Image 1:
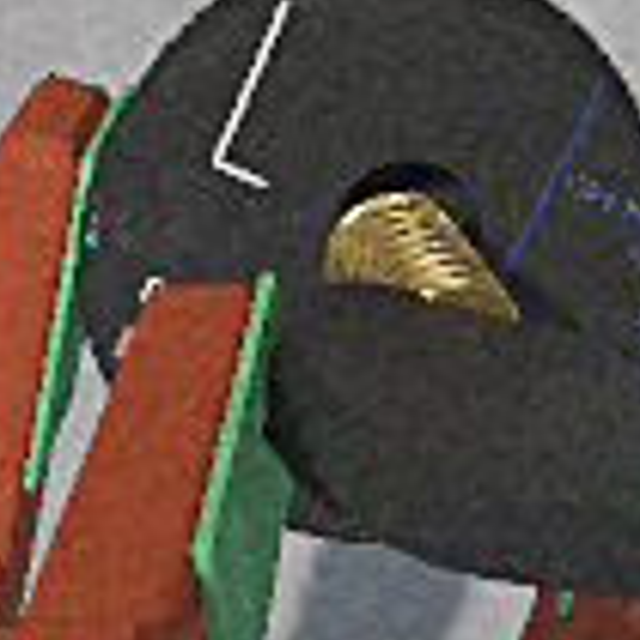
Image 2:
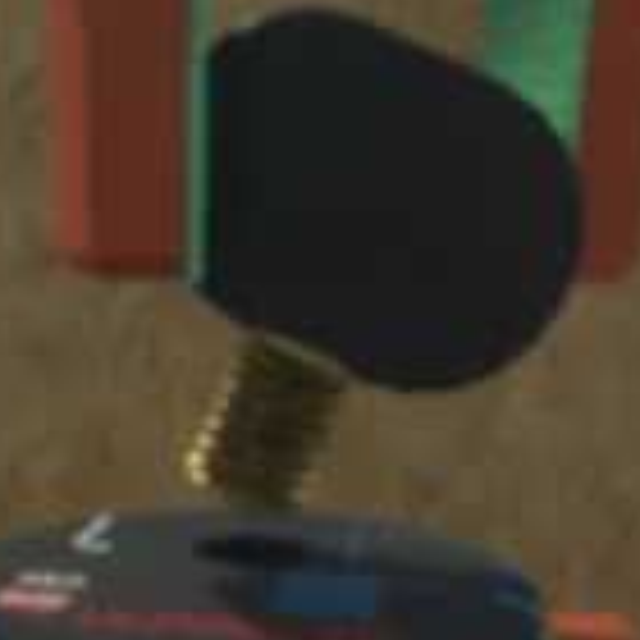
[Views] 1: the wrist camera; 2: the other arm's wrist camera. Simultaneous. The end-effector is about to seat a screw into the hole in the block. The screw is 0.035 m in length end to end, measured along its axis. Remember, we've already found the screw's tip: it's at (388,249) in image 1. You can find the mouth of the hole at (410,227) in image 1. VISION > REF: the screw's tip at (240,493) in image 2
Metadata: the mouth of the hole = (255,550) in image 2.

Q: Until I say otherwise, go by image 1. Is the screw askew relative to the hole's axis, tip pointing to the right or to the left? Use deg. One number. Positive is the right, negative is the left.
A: -21.0
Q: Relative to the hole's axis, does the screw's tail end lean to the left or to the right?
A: right
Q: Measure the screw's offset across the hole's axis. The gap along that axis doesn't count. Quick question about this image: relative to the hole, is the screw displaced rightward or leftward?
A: It's displaced leftward.
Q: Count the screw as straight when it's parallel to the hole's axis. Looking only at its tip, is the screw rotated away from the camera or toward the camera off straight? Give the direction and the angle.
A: Toward the camera, 8.1°
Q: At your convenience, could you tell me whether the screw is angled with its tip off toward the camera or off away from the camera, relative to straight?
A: Toward
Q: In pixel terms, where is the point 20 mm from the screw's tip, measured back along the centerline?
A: (492,407)
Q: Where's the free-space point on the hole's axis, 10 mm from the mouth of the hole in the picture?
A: (407,279)
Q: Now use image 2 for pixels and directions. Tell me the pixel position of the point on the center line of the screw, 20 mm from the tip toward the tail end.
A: (346,253)
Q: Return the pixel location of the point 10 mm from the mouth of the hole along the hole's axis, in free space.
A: (259,427)
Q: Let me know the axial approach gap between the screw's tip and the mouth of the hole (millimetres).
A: 4.7
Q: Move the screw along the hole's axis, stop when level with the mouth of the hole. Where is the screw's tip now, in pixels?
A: (238,550)
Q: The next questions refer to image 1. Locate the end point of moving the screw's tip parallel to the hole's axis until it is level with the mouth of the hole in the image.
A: (390,225)
